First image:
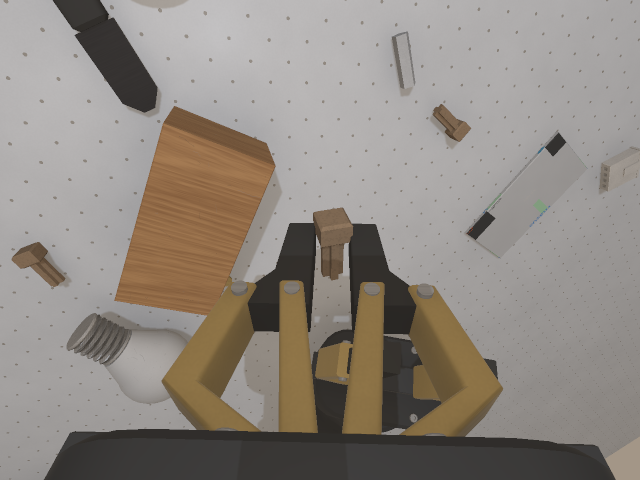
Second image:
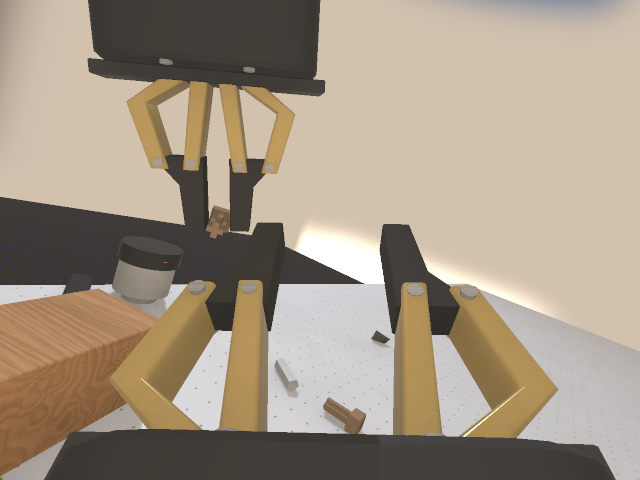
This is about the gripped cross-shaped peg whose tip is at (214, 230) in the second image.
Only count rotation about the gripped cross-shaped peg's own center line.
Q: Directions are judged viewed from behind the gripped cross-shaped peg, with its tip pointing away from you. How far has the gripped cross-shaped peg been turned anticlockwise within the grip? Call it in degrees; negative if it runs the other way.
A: 16
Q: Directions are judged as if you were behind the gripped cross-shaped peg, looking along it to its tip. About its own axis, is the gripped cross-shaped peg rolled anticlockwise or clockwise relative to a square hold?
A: Anticlockwise
